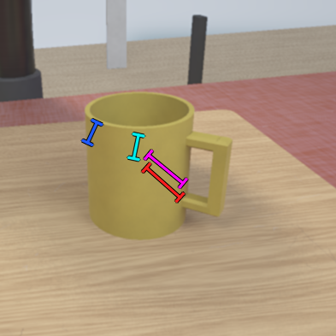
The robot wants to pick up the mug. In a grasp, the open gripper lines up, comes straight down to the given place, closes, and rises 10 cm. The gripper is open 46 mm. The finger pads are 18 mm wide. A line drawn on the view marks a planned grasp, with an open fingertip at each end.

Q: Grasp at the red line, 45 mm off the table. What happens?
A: It's held firmly, and lifts cleanly.
